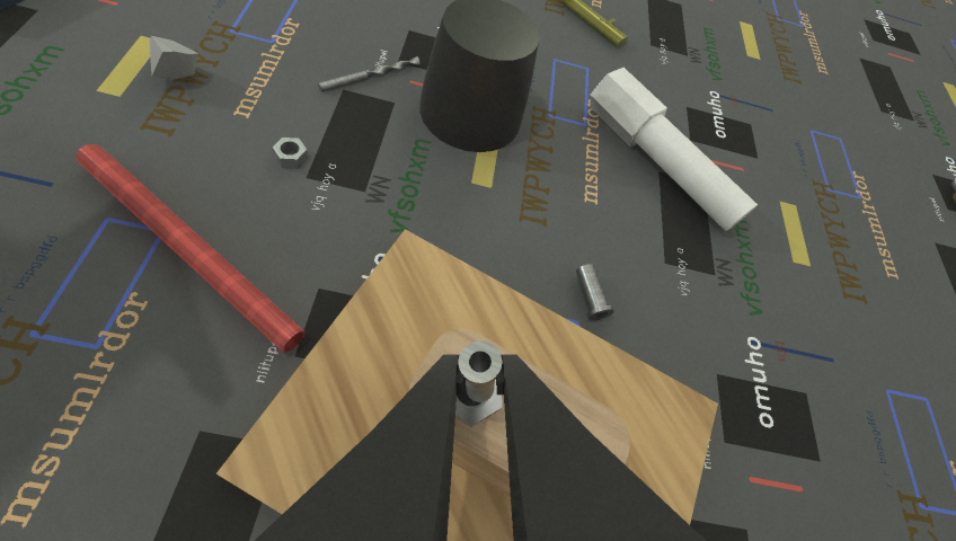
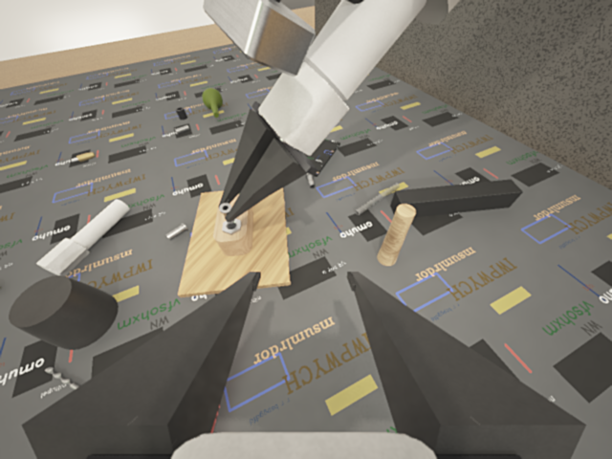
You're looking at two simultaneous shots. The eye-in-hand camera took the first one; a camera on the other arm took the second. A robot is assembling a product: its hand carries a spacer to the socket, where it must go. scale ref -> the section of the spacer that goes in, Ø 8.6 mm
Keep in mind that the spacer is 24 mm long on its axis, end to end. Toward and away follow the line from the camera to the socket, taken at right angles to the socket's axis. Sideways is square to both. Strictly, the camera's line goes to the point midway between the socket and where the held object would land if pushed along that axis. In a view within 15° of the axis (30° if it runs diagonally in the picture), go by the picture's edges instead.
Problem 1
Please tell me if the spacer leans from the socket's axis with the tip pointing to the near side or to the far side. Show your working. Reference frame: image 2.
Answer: Tip at [230, 220]
20 mm back along its center line: [226, 209]
If it were straight, that would be at [224, 207]
The difference has a component of 2.8 px to the near side
At about 0.69 px/mm, that's 2.8 / 0.69 = 4.1 mm
Its back end leans asin(4.1 / 20) = 12° that way, so its tip points to the far side
Final answer: far side
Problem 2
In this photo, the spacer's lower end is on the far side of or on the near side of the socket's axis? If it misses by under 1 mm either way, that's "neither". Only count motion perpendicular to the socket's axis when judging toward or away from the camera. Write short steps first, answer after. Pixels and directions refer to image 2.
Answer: Image 2: tip at [230, 220], socket at [231, 225]
Image 1: tip at [480, 388], socket at [471, 389]
Let g be the gap along the axis, d the offset away from image 2's camera, and s the offset to the right in image 2
s ≈ 1.2 mm
In image 2 it looks 5.3 mm out along the axis: 0.69 g + 0.72 d = 5.3
In image 1 it looks 1.9 mm across the axis (right is positive): 0.89 d + 0.45 s = 1.9
Solving: g = 6.1 mm, d = 1.5 mm
Final answer: far side
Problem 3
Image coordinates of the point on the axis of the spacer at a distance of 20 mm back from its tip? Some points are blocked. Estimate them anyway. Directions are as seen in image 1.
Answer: [480, 366]
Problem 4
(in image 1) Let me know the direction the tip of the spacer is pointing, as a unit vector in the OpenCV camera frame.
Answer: [0.00, 0.50, 0.87]
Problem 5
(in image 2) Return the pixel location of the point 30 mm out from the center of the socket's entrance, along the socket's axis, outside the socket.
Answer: [222, 205]
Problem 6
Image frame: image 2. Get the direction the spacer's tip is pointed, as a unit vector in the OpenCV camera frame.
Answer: [-0.05, 0.46, 0.88]
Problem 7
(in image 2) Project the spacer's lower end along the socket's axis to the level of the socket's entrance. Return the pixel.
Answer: [232, 223]
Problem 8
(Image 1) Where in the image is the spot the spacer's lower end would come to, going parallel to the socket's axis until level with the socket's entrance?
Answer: [476, 393]
